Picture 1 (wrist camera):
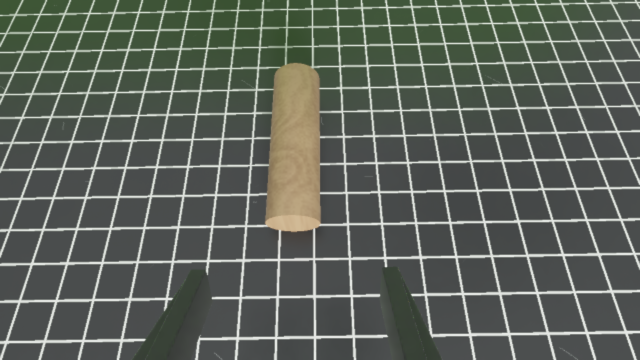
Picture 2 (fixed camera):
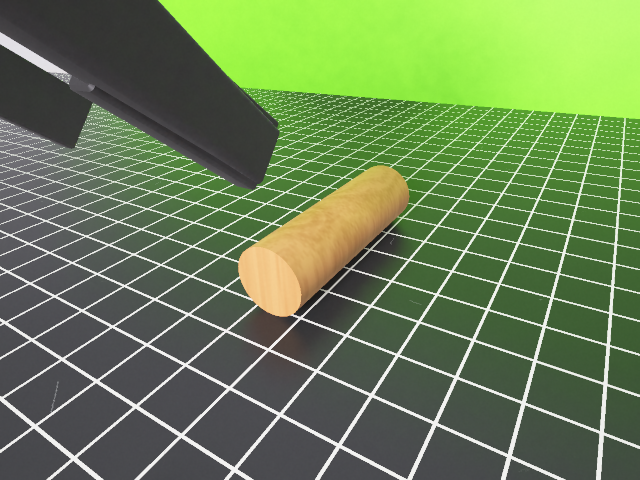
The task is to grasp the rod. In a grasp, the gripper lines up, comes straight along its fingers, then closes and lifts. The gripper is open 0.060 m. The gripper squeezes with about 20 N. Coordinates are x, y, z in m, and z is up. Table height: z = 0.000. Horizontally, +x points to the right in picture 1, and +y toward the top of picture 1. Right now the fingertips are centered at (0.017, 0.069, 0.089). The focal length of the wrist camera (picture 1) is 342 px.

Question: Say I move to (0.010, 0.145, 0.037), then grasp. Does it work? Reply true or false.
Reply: false
